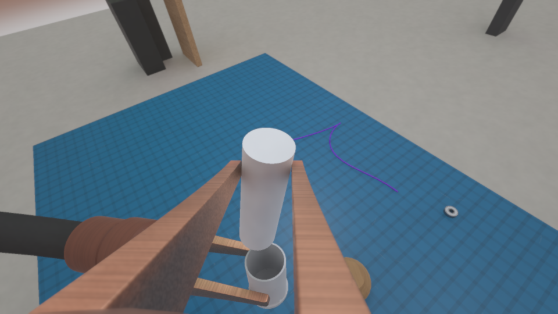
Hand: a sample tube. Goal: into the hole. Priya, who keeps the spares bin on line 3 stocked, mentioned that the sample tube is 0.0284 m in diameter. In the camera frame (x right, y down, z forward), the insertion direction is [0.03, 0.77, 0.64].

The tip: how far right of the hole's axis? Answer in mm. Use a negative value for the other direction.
-3.5
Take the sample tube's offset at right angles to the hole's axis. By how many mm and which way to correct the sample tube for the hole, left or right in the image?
3.5 mm right
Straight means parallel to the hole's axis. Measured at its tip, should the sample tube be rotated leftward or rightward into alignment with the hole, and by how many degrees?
Rightward, 8°
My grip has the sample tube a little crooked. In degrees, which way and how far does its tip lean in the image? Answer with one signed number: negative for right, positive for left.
8°
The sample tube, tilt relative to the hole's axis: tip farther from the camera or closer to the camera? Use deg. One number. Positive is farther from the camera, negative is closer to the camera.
6
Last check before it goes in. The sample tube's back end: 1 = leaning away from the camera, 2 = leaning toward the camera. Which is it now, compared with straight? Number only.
2
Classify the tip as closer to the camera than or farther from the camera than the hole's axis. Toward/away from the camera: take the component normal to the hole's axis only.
farther
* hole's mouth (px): (265, 260)
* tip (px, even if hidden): (257, 233)
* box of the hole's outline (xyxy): [246, 243, 284, 279]
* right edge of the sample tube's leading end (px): (273, 232)
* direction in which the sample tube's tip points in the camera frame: [-0.13, 0.71, 0.69]
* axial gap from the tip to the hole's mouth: 14.2 mm
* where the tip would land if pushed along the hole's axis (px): (258, 243)
